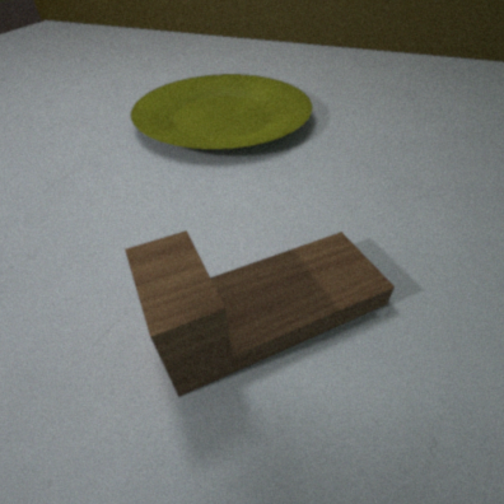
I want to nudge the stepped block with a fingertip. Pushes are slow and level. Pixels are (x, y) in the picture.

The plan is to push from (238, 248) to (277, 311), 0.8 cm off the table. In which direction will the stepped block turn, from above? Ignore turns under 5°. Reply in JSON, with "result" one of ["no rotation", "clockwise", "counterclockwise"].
{"result": "clockwise"}
